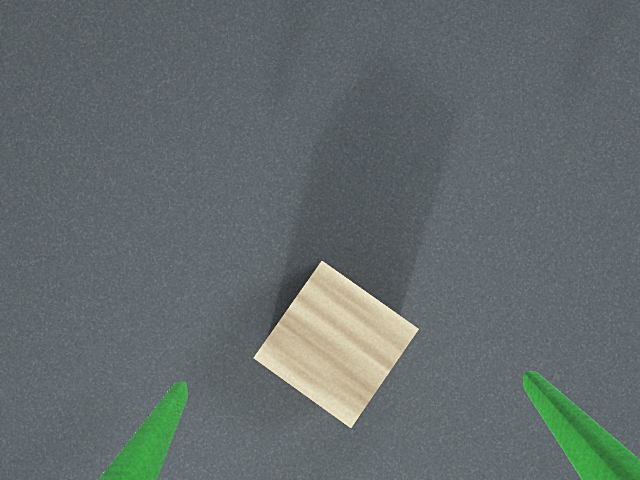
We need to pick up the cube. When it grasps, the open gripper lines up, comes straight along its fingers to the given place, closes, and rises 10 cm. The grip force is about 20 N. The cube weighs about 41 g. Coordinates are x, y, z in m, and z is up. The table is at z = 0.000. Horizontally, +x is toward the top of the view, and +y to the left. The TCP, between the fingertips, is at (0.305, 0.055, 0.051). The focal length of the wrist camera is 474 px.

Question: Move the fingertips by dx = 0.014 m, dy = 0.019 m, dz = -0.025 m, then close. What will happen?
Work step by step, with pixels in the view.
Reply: Open fingertips: (156, 336) and (444, 327)
Their height above the table: 0.027 m
Way in: clear.
The fingers overlap it by 0.017 m from their tips.
Width at the pads: 0.055 m
Once gripped, the pads press on it about 10° from head-on.
Weight: about 41 g
Center of mass: (334, 335)
The pads can hold that.
Answer: It's held firmly, and lifts cleanly.
